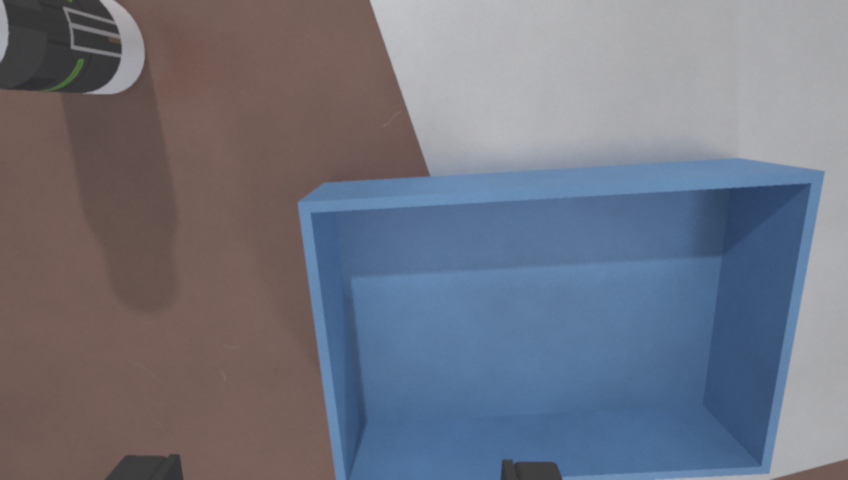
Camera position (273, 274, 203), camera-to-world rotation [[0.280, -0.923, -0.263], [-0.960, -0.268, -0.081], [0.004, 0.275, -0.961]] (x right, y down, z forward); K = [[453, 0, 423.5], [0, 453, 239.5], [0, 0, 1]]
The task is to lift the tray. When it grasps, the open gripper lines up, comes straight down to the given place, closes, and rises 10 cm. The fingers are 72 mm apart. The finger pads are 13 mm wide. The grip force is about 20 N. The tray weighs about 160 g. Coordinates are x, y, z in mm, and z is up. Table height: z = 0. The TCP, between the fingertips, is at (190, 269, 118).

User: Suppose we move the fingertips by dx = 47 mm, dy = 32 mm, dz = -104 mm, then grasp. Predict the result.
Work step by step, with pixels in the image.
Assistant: Open fingertips: (248, 174) and (422, 178)
Their height above the table: 15 mm
Way in: a finger hits the tray at (423, 205).
Answer: A finger hits the tray on the way in.
